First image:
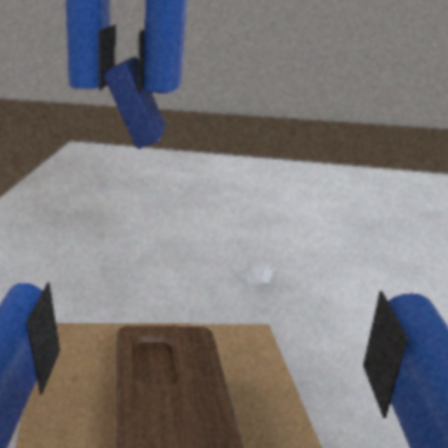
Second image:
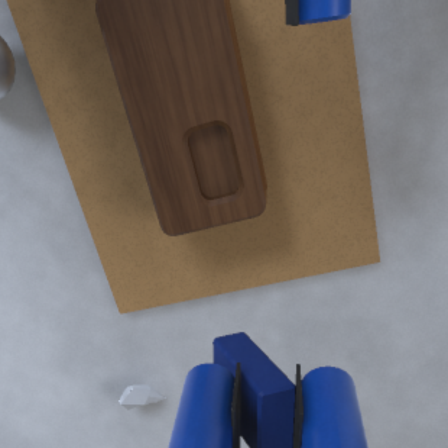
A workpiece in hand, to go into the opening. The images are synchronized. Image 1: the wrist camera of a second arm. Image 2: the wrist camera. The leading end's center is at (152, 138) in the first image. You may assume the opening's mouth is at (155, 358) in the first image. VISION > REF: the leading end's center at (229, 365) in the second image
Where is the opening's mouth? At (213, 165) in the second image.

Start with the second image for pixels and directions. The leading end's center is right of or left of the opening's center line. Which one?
Right
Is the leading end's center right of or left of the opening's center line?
Right
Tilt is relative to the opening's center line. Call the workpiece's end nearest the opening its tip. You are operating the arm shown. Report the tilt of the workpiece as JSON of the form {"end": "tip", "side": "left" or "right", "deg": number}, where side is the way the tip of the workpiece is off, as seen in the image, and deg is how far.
{"end": "tip", "side": "left", "deg": 26}
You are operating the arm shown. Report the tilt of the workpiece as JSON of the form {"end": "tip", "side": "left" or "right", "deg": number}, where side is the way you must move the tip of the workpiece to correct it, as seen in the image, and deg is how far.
{"end": "tip", "side": "right", "deg": 26}
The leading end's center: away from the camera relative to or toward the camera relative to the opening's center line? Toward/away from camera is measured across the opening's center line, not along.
Away
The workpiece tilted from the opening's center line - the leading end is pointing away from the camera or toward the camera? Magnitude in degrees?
Away, 7°
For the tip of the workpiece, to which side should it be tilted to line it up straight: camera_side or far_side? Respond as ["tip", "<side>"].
["tip", "camera_side"]
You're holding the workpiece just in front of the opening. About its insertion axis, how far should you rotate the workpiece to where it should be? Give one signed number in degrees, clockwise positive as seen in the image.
-12°
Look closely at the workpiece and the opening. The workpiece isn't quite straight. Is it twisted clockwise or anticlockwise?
clockwise
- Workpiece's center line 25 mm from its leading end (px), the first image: (123, 71)
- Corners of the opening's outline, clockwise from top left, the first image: (135, 338), (171, 338), (177, 381), (138, 380)
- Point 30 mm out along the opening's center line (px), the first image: (159, 291)
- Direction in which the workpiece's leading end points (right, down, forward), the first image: [0.44, 0.81, 0.38]
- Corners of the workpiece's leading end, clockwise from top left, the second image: (214, 338), (242, 332), (242, 390), (216, 397)
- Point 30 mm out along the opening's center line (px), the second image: (203, 187)
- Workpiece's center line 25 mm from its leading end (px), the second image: (272, 418)
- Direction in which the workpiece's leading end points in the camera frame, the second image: [-0.29, -0.45, 0.85]
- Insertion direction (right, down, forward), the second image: [0.17, -0.50, 0.85]
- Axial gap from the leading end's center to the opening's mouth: 72.3 mm
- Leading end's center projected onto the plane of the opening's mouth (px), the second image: (242, 262)
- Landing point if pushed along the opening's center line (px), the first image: (145, 303)
